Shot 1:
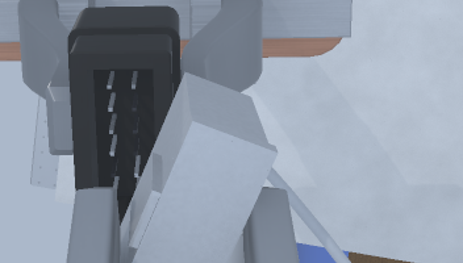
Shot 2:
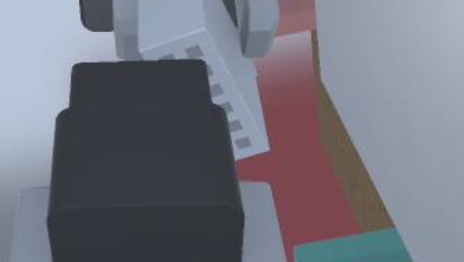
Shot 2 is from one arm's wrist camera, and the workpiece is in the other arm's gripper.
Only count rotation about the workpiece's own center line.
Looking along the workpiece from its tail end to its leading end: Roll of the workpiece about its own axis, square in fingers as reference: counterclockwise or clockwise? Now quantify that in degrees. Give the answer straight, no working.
clockwise, 23 degrees
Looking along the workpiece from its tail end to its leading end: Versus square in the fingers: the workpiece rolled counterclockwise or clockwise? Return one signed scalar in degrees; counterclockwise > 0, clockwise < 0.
-23
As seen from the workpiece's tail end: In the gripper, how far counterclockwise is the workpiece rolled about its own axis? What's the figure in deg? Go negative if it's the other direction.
-23
